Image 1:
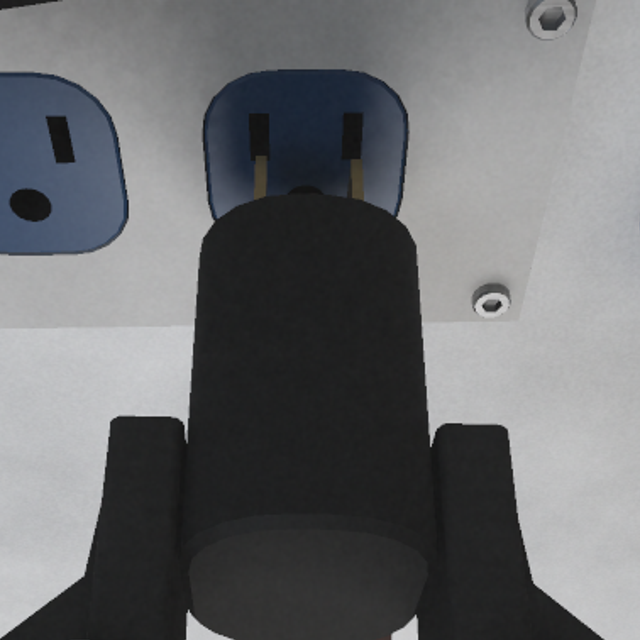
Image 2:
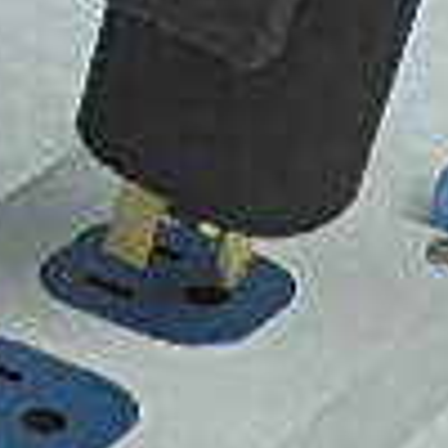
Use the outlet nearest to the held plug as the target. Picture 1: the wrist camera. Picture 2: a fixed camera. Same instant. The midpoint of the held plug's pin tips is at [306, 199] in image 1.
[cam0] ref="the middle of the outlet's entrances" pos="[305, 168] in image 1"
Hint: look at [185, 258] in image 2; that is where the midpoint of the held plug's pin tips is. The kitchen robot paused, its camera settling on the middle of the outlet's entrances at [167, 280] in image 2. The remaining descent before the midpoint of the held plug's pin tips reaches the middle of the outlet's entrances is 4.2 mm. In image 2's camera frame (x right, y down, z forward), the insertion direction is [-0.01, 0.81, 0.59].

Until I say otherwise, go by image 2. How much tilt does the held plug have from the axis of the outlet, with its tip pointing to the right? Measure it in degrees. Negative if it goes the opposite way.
-6
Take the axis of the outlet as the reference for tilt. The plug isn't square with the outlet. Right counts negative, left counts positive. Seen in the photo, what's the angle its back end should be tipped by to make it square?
6°
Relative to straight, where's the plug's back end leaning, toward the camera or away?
It's leaning toward the camera.
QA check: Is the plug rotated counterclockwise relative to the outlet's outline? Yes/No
No
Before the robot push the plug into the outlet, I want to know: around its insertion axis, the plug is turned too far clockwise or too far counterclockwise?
Too far clockwise
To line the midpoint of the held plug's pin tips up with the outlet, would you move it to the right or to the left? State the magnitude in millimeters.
Left, 2 mm
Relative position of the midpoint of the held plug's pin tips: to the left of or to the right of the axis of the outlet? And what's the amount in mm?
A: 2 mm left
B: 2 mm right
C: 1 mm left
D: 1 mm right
B
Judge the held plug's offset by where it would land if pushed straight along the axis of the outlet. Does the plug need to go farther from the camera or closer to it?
Farther from the camera, by 1 mm.
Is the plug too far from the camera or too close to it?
Too close to the camera, by 1 mm.
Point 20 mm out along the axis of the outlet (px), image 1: [310, 264]
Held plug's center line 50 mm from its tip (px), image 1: [306, 521]
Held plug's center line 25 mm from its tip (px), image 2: [232, 98]
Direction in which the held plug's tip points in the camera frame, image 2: [-0.10, 0.73, 0.67]
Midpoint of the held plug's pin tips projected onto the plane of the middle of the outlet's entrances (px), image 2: [181, 286]
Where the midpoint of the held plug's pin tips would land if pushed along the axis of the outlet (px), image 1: [305, 180]
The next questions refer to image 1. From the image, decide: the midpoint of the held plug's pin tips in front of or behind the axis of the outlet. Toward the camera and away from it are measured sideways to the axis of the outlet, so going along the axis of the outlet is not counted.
Behind
